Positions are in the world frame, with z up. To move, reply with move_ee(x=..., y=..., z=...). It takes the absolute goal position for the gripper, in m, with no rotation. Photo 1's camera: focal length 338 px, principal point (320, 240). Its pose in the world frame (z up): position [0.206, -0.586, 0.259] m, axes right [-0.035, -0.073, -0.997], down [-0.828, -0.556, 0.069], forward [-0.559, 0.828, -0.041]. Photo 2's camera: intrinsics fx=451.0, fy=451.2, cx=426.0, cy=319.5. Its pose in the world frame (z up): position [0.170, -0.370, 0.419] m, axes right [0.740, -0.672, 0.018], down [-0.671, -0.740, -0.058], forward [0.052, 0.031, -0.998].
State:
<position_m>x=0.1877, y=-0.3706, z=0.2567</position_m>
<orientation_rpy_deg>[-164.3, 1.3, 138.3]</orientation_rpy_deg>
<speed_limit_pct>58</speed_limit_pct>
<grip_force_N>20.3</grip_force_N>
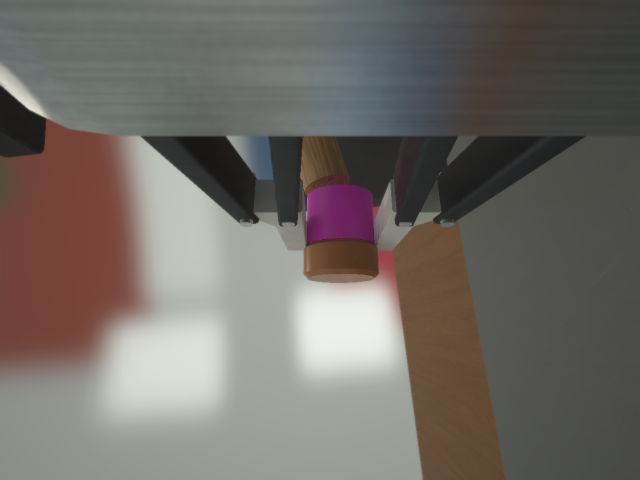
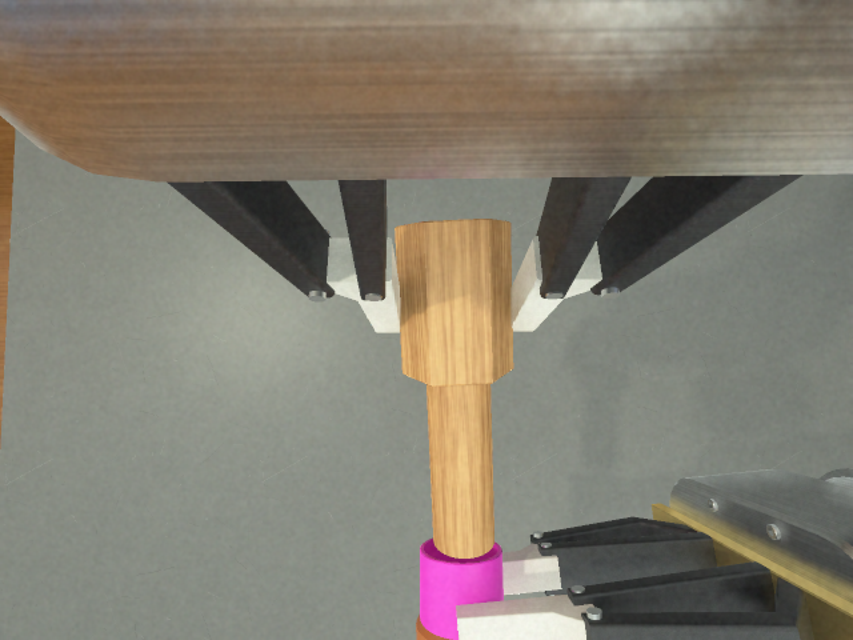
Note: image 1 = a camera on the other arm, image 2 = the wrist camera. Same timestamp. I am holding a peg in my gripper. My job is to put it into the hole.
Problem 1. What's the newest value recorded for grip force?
20.3 N

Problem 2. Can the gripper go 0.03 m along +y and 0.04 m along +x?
move_ee(x=0.2277, y=-0.3406, z=0.2567)
